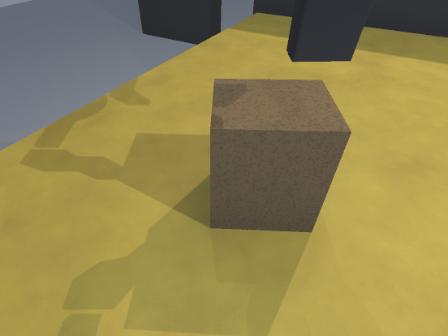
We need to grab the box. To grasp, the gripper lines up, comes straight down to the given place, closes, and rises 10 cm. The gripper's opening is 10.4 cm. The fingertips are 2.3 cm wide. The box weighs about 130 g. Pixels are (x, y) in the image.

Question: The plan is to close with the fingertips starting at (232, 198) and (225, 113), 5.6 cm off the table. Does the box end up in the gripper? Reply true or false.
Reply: true
